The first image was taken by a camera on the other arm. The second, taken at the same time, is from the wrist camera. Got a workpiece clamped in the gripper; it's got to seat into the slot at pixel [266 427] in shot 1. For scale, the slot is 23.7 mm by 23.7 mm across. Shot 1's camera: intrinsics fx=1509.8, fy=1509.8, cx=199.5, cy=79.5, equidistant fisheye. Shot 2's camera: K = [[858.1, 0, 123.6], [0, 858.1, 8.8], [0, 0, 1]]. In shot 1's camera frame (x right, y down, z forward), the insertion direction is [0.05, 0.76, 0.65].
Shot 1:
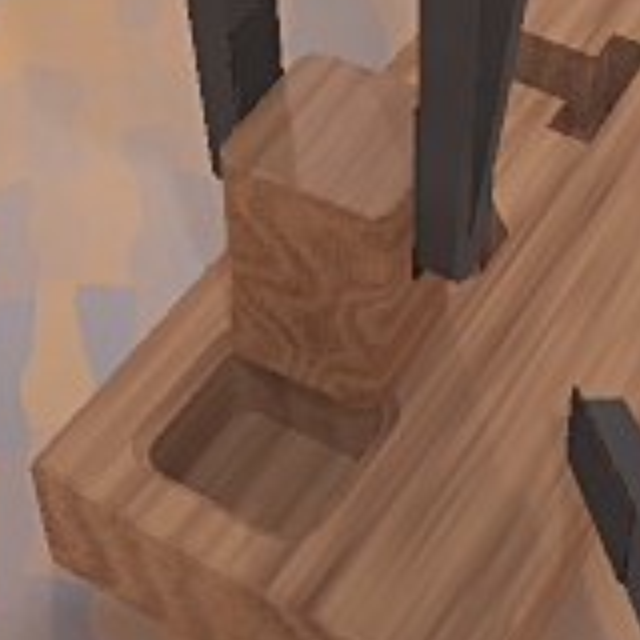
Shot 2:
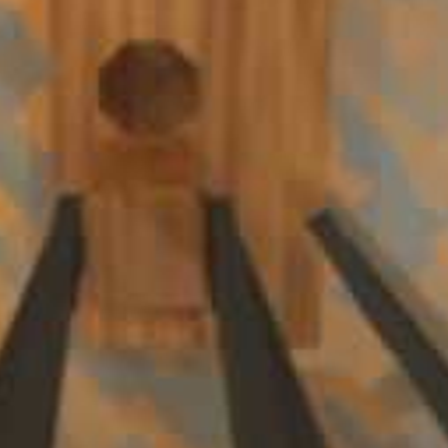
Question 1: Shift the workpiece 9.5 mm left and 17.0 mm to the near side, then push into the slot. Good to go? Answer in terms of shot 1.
Not yet. Twist the workpiece 2 deg clockwise, as seen from its tail end. Then make that move, and push it straight in.

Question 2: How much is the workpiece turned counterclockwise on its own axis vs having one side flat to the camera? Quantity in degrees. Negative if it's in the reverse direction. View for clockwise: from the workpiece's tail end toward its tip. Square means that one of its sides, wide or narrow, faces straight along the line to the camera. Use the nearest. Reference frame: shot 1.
-28

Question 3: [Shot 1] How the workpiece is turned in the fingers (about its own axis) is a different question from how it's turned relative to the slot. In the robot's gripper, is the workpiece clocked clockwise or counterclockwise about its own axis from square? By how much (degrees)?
counterclockwise, 2 deg

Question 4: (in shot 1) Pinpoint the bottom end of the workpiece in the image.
[340, 324]

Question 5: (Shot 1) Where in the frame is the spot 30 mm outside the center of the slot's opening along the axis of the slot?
[262, 268]

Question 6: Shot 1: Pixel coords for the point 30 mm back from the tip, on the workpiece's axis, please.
[343, 160]

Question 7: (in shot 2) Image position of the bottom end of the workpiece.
[145, 185]

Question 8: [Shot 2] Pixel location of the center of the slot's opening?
[148, 265]

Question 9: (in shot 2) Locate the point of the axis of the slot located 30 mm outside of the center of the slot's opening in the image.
[149, 335]

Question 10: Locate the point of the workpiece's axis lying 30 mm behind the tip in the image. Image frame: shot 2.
[144, 240]

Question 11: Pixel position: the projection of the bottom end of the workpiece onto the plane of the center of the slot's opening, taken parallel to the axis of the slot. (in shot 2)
[145, 184]

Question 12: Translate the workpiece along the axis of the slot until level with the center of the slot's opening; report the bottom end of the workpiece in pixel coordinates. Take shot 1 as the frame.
[340, 325]
